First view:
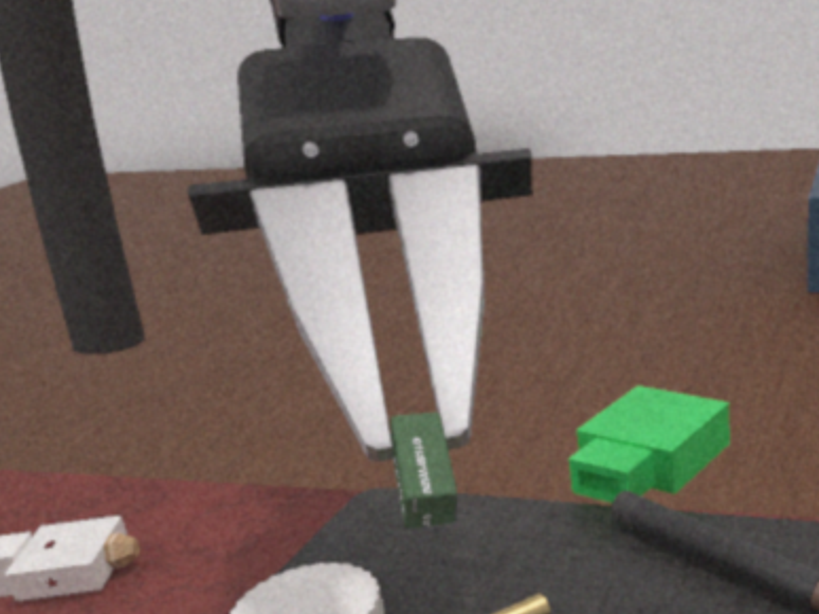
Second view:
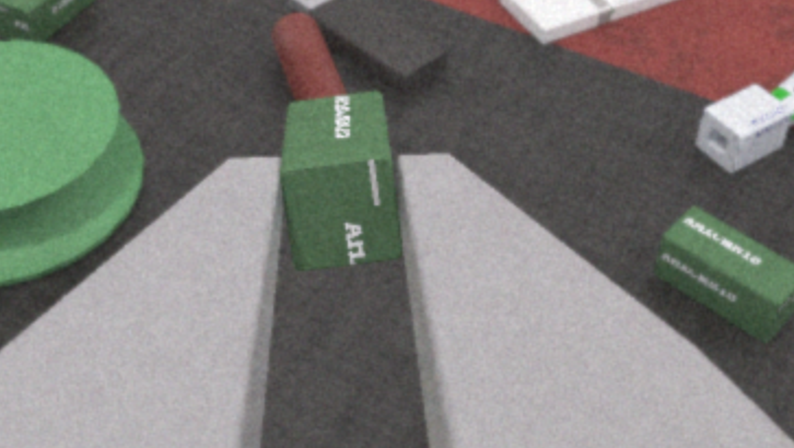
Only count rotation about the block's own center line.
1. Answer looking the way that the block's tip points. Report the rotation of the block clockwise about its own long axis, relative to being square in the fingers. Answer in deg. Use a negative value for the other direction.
-7
